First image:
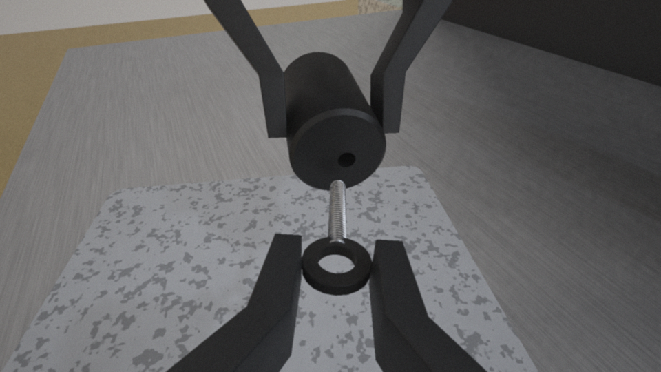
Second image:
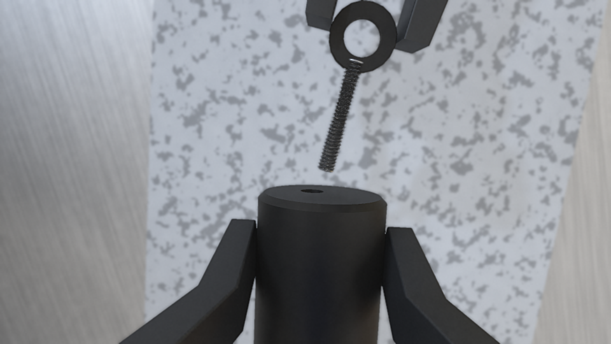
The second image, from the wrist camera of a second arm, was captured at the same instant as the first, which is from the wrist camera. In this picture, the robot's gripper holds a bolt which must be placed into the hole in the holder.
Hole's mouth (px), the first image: (346, 160)
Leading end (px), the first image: (337, 186)
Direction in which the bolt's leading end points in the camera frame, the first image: [0.03, -0.53, 0.85]
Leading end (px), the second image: (325, 169)
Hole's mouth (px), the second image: (312, 191)
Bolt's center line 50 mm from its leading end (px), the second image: (371, 6)
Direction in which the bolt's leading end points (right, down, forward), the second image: [-0.25, 0.94, 0.23]
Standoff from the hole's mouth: 6.0 mm
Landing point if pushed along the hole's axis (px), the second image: (324, 187)
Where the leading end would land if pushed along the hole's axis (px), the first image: (335, 176)

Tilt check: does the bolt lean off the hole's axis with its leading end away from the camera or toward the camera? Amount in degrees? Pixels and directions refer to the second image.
Away, 8°

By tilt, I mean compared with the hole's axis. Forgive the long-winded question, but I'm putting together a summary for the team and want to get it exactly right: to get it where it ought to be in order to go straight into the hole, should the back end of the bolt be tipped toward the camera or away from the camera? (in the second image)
Away

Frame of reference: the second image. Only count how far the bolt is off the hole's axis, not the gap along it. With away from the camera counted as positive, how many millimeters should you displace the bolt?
-8.0 mm

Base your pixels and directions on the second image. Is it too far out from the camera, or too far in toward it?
Too far out from the camera, 8.0 mm.

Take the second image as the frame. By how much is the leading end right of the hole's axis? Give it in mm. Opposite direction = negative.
3.8

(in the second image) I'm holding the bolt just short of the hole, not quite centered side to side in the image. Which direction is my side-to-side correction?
Leftward.

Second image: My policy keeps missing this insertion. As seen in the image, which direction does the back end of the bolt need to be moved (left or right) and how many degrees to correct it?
Left, 12 degrees

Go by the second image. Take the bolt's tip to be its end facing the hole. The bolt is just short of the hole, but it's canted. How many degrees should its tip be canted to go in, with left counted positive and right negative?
-12°
